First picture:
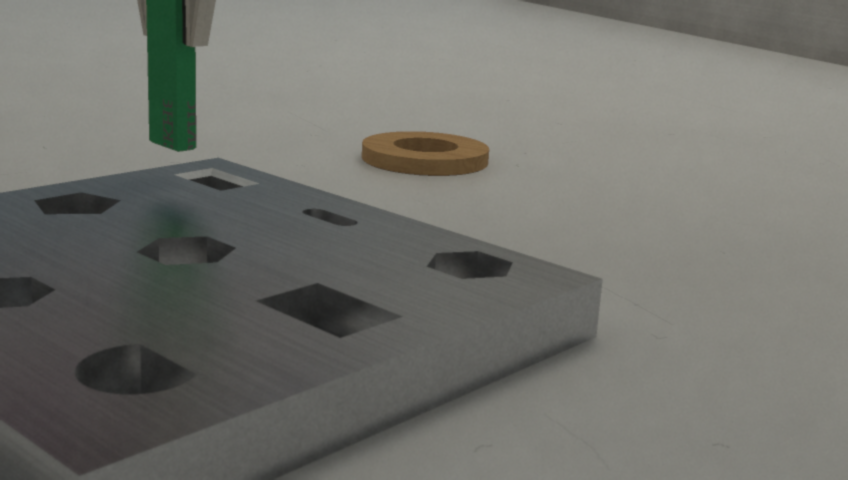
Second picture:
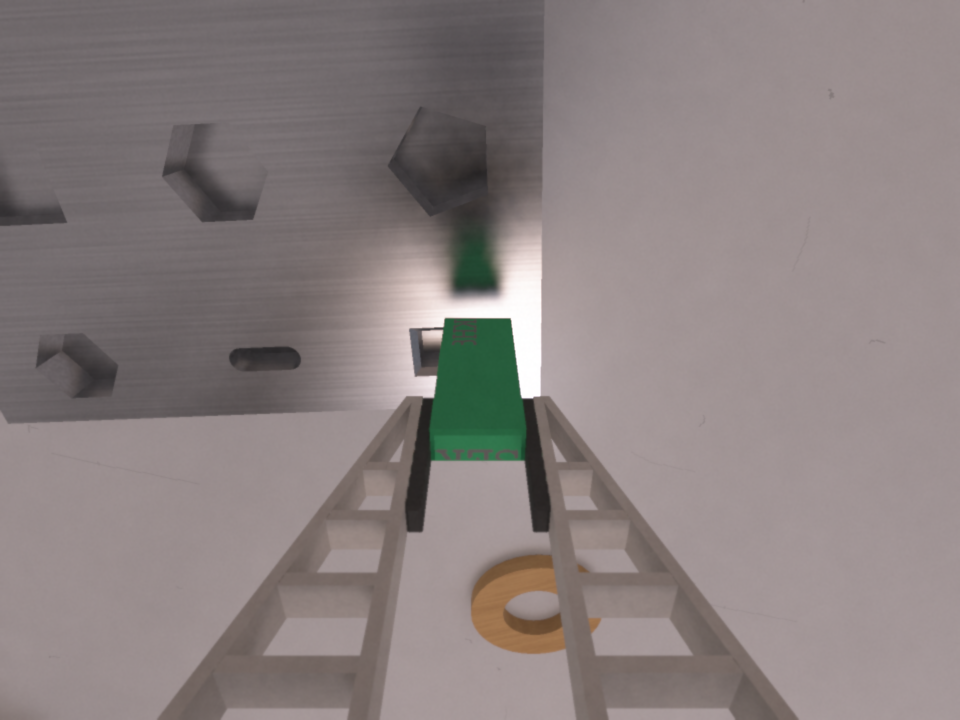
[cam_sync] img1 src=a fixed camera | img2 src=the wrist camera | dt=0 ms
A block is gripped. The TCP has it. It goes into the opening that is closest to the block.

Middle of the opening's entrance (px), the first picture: [216, 179]
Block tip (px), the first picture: [172, 146]
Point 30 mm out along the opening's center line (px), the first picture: [216, 83]
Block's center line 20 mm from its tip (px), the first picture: [171, 81]
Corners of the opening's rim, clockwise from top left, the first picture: [182, 174], [211, 170], [251, 183], [221, 188]
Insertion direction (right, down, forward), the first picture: [-0.05, 0.95, 0.30]
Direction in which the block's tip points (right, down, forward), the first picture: [-0.05, 0.95, 0.30]
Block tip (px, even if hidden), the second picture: [477, 328]
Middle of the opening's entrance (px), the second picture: [456, 351]
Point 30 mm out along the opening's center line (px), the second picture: [451, 415]
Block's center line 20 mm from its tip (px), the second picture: [477, 369]
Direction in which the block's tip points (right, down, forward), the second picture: [0.00, -0.48, 0.88]
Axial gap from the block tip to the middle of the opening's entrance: 10.7 mm
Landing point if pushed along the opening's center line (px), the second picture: [477, 310]
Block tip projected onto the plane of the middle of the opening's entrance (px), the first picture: [173, 180]
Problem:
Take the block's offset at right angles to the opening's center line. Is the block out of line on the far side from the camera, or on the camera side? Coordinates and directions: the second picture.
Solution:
On the camera side, 12.1 mm.
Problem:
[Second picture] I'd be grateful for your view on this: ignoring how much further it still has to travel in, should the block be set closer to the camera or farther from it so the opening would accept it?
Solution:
farther
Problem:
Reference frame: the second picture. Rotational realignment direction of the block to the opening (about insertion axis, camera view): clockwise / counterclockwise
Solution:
counterclockwise
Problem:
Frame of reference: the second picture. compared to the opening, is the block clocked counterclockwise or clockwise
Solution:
clockwise
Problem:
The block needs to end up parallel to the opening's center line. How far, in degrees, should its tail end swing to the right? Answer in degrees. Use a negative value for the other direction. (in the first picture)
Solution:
0
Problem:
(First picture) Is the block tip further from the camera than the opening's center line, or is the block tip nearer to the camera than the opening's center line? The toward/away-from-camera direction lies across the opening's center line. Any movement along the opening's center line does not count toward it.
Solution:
Nearer
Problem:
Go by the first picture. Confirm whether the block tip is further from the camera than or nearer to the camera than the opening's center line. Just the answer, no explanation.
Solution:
Nearer
